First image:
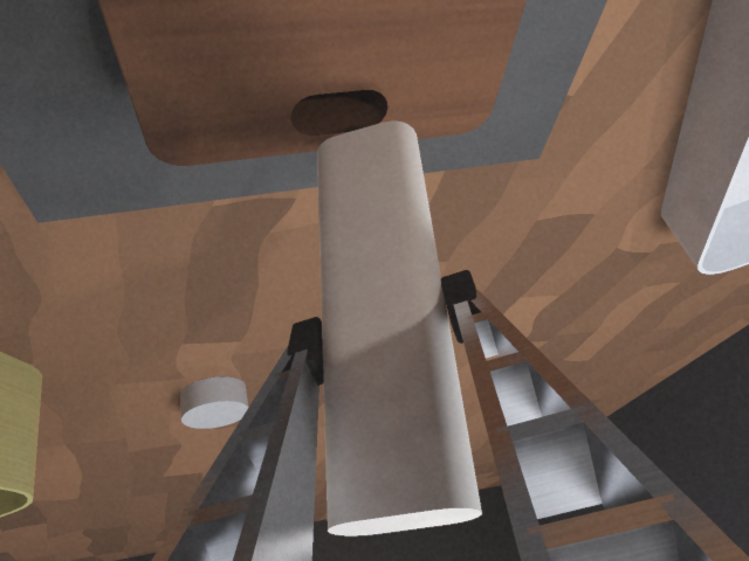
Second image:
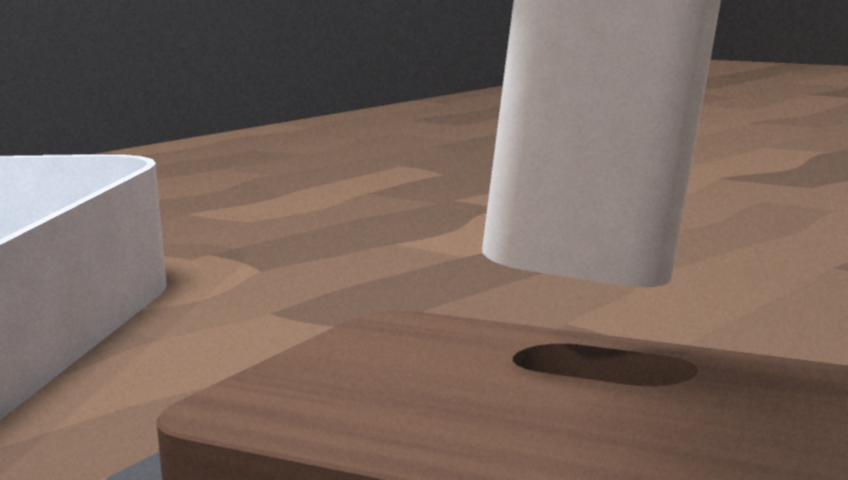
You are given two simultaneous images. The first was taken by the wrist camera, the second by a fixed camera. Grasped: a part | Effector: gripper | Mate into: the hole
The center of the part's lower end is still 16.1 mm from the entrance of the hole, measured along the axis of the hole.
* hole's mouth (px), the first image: (340, 113)
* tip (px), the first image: (366, 148)
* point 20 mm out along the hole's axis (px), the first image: (354, 158)
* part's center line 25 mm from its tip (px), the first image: (373, 212)
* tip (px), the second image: (576, 262)
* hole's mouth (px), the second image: (603, 363)
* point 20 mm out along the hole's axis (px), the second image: (601, 242)
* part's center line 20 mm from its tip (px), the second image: (594, 141)
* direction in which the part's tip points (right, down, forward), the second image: [-0.11, 0.95, 0.31]
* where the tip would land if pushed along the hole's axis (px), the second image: (578, 359)
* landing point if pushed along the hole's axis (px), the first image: (354, 112)
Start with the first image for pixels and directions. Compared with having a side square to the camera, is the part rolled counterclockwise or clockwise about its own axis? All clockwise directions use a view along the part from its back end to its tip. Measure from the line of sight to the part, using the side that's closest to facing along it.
counterclockwise
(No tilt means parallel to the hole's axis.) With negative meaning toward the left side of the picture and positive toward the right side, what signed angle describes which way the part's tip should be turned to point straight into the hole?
-9°
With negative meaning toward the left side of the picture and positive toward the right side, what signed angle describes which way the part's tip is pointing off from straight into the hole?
+9°
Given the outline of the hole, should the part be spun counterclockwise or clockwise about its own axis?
clockwise
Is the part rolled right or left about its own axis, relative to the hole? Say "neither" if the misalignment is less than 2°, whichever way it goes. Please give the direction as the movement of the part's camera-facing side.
left
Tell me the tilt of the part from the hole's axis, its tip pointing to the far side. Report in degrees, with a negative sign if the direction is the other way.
3
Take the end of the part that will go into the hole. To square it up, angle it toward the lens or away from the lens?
Toward the lens
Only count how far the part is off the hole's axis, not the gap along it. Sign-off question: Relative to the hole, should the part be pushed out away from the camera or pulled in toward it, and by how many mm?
In toward the camera, 1.7 mm
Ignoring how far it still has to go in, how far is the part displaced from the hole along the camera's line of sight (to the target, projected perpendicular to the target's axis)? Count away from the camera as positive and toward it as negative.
+1.7 mm
